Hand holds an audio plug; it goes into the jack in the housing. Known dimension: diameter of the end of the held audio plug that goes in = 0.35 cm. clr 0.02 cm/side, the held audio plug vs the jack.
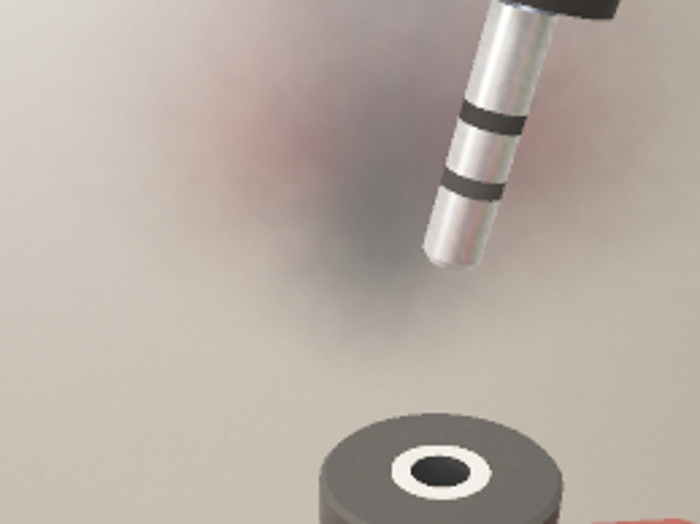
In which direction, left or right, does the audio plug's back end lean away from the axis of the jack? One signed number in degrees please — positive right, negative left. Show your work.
Tip at (449, 262)
10 mm back along its center line: (503, 79)
If it were straight, that would be at (462, 76)
The difference has a component of 42.1 px right
At about 19.11 px/mm, that's 42.1 / 19.11 = 2.2 mm
Its back end leans asin(2.2 / 10) = 13° that way, so its tip points left
So: 13
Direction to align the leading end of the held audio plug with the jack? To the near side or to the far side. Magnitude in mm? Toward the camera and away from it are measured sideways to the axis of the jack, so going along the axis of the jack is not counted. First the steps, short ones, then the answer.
Tip at (449, 262), jack at (440, 471)
Gap along the axis ≈ 12.9 mm
Pushed straight in, it lands at (436, 452)
Its miss has a component of 19.2 px to the far side
Scale that way ≈ 8.17 px/mm
Offset = 19.2 / 8.17 = 2.4 mm
So: 2.4 mm to the near side
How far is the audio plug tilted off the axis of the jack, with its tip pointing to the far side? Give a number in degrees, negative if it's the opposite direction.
-4
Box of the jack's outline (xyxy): [410, 455, 470, 488]
